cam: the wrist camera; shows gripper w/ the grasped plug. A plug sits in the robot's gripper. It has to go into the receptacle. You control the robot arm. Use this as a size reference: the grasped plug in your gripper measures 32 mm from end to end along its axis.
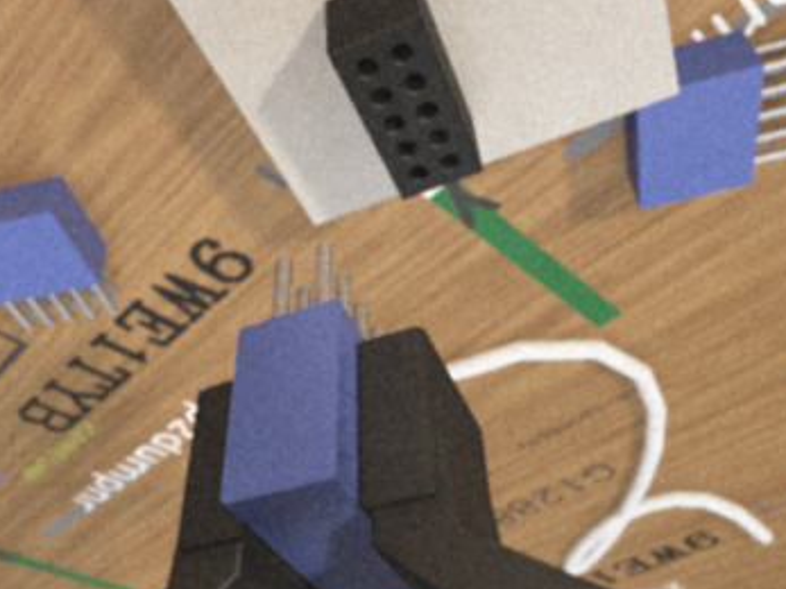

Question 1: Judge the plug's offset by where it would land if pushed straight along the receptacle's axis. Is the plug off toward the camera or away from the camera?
away from the camera

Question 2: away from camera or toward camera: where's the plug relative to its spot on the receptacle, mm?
away from camera, 0.9 mm

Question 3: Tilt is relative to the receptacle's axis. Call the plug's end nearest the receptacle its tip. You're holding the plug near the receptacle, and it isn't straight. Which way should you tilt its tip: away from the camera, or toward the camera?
toward

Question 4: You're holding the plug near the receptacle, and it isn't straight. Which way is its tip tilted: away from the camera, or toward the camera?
away

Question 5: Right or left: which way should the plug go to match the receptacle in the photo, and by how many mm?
Right, 11.2 mm

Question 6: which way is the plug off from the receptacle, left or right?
left

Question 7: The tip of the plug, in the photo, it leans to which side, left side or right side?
right

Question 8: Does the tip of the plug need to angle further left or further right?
Further left
